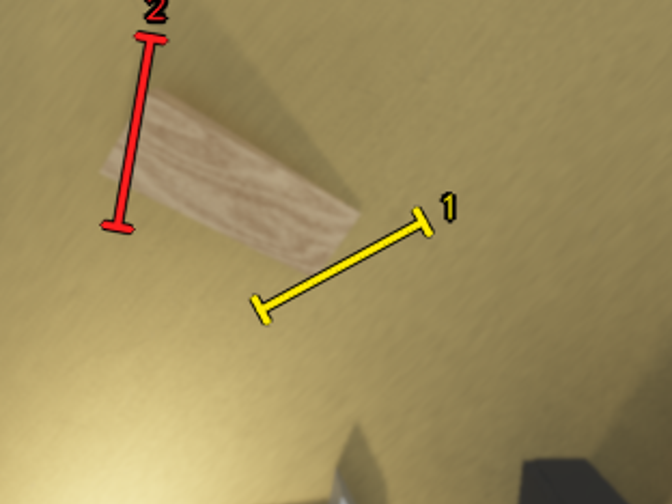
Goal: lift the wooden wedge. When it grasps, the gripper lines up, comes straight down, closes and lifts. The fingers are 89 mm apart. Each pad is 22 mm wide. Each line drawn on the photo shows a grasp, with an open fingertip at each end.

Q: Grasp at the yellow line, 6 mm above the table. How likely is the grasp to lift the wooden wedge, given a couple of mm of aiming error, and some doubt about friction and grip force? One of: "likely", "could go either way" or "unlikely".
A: unlikely
